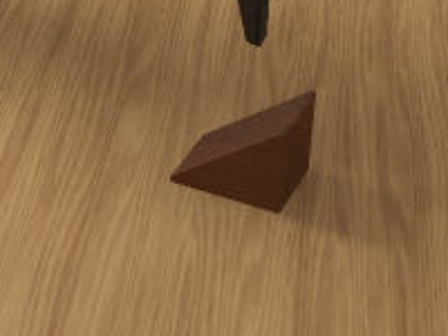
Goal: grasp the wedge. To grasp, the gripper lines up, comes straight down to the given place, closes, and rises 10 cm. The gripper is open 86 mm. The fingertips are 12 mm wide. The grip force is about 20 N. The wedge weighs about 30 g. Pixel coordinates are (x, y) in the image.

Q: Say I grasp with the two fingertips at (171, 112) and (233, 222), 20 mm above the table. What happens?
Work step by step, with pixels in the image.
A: Way in: clear.
Between the pads: nothing. They close 1 mm to the side of it.
Answer: The fingers miss it, and close on air.
